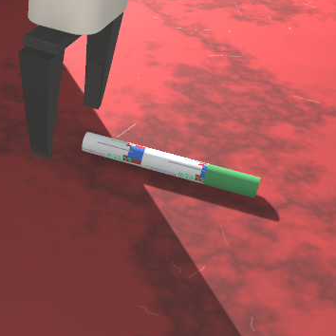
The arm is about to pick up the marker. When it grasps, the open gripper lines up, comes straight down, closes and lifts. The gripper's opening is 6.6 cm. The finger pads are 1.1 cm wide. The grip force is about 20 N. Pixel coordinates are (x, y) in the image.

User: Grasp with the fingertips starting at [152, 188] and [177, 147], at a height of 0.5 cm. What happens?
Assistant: It's held firmly, and lifts cleanly.
